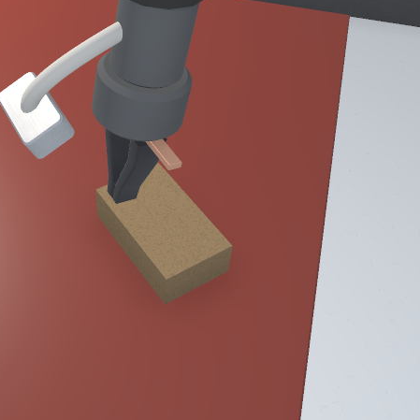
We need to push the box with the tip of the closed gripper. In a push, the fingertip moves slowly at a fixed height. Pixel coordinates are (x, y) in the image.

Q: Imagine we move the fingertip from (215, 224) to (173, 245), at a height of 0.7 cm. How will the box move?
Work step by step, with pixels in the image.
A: In the image, it goes mostly left.
The center of mass is at (161, 229). Projected to the push's height, it's at (160, 238).
The push's line passes below the center of mass.
Pushing left, below the center of mass, turns it clockwise.
Answer: It slides, and turns clockwise by about 15° (seen from above).
